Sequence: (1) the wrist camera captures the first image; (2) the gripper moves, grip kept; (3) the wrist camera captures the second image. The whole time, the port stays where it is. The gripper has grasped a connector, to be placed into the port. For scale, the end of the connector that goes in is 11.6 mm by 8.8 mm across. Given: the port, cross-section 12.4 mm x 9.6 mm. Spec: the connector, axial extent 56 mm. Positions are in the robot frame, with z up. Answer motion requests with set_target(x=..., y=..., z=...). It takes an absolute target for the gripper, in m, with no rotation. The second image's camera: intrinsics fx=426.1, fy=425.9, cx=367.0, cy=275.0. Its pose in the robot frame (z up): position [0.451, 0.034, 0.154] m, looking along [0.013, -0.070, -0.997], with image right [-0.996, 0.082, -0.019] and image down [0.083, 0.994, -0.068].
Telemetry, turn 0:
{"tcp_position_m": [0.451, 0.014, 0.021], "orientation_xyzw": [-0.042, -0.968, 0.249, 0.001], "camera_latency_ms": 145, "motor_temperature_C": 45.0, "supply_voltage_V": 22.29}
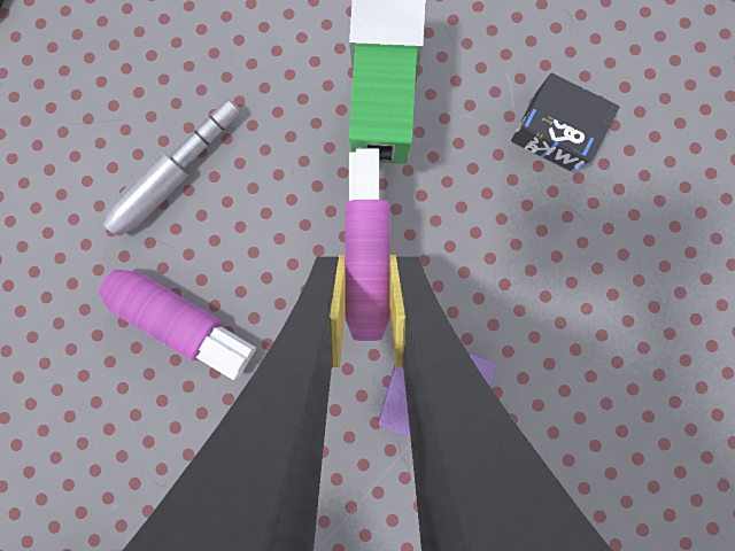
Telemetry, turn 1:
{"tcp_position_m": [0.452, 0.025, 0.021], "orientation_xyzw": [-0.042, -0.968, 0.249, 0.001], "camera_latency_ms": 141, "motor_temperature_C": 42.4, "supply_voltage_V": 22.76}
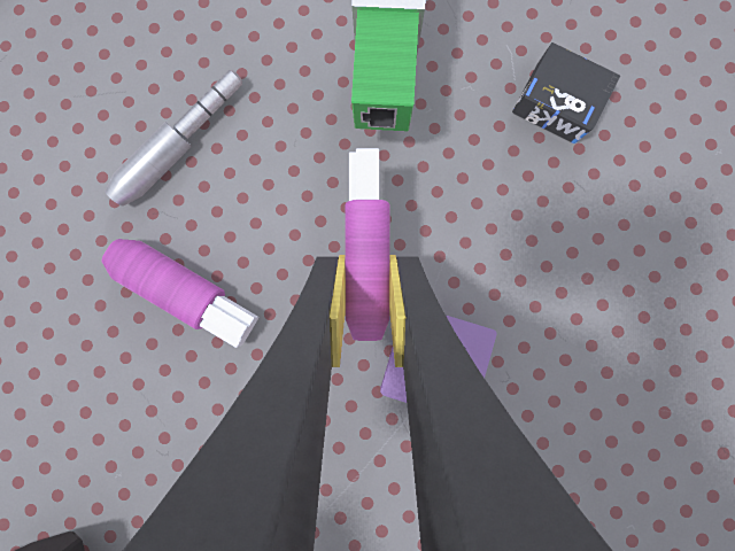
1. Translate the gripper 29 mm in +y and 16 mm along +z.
set_target(x=0.452, y=0.054, z=0.037)
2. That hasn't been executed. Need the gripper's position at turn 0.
[0.451, 0.014, 0.021]
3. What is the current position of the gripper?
[0.452, 0.025, 0.021]
